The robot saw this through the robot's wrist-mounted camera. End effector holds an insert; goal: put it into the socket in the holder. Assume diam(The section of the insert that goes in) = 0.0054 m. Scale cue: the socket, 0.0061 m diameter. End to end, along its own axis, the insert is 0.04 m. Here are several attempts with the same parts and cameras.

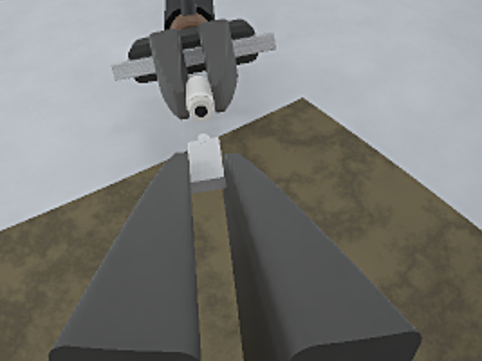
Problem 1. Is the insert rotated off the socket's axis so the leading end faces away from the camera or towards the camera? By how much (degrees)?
2 degrees towards

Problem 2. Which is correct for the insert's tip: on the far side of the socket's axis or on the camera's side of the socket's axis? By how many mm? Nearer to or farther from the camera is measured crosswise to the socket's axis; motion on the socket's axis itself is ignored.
2.9 mm to the far side

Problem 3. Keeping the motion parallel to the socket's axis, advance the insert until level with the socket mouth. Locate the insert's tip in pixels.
x=200, y=117

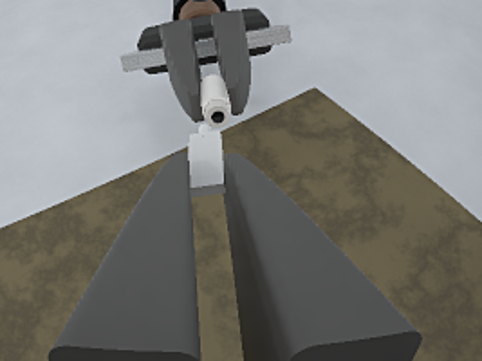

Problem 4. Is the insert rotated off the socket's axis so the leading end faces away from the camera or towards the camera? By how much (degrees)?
8 degrees towards

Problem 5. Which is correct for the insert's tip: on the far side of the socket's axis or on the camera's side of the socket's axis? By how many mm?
3.0 mm to the camera's side

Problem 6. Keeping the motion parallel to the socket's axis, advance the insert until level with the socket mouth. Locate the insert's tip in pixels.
x=203, y=113

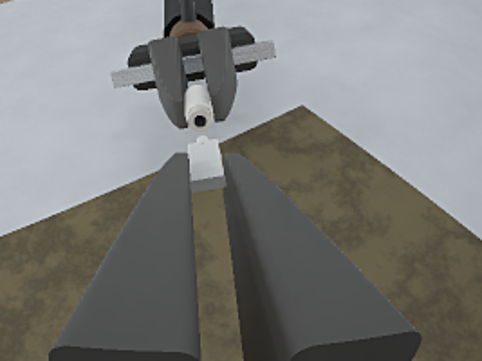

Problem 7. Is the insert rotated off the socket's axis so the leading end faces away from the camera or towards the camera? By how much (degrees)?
0 degrees

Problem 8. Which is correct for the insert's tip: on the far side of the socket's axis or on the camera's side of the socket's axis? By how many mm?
0.0 mm

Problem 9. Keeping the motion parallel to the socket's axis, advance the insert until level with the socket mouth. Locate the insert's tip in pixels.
x=200, y=121

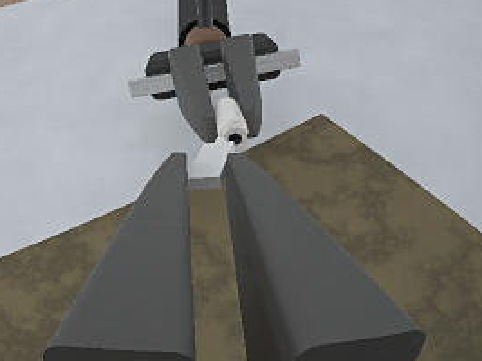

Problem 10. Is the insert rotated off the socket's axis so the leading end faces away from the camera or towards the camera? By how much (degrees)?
5 degrees away

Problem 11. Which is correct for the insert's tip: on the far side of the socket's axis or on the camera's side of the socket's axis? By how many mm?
4.2 mm to the camera's side

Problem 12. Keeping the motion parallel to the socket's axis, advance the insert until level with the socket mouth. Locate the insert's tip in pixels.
x=219, y=134
